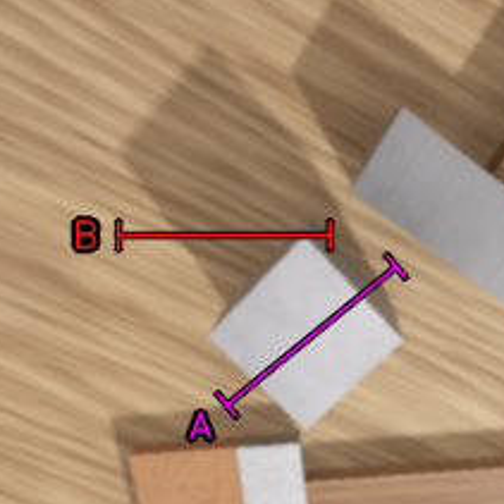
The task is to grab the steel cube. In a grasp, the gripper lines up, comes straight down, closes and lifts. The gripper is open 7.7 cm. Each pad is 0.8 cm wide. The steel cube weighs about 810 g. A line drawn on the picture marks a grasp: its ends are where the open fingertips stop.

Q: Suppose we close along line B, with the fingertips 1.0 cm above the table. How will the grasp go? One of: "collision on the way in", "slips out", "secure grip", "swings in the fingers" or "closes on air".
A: collision on the way in
